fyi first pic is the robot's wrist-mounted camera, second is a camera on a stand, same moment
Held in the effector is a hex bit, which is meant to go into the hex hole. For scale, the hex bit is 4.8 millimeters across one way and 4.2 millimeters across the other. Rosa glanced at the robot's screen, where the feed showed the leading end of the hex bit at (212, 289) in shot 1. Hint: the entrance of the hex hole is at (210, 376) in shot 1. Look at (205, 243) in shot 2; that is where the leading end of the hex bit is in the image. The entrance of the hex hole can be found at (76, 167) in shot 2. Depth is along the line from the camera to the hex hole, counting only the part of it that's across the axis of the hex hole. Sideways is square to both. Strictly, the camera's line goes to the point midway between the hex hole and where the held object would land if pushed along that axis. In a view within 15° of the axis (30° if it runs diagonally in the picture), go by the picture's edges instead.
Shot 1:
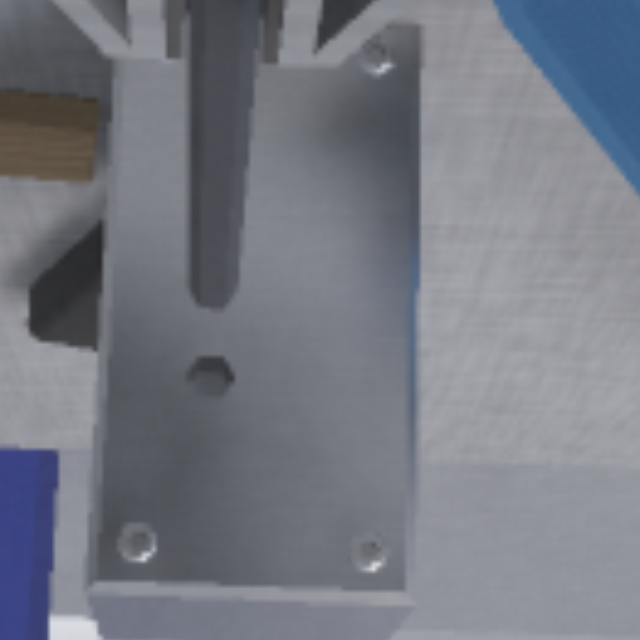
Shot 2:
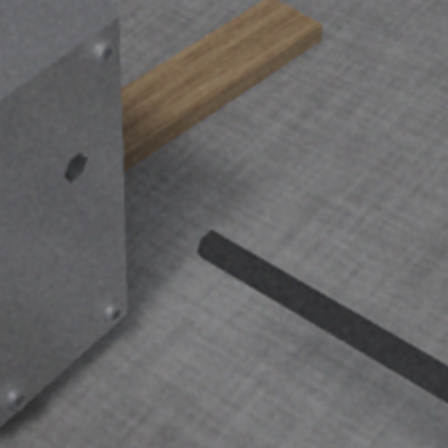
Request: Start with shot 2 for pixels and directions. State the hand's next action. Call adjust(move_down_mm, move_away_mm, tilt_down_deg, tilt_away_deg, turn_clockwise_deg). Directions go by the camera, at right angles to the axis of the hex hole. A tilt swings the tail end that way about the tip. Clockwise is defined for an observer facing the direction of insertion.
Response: adjust(-0.1, -0.3, 0, 0, 0)
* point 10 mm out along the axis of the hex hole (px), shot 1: (211, 347)
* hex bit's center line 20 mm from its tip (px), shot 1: (216, 202)
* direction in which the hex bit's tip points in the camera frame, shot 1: [-0.03, 0.22, 0.98]
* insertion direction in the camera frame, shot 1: [-0.03, 0.22, 0.98]
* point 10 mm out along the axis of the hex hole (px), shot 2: (123, 194)
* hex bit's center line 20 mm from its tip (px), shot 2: (316, 307)
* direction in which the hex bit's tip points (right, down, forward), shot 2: [-0.75, -0.38, 0.55]
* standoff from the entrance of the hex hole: 26.0 mm
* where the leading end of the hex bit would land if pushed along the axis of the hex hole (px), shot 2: (76, 167)
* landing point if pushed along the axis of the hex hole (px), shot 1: (209, 374)
